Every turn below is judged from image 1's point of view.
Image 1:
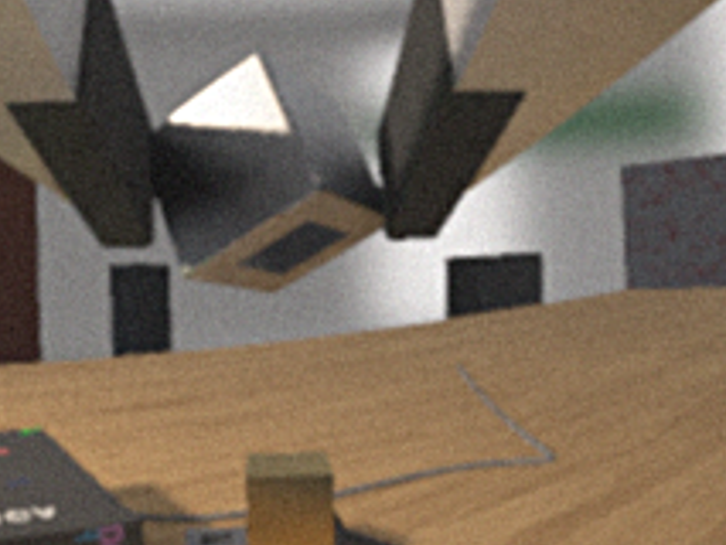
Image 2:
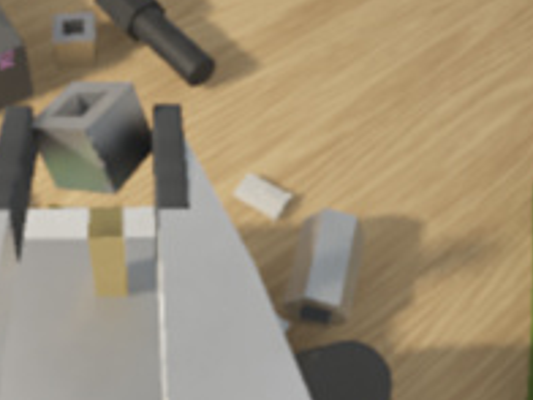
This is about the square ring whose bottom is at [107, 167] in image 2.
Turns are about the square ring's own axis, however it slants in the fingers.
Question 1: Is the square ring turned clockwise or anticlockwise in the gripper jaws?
Anticlockwise
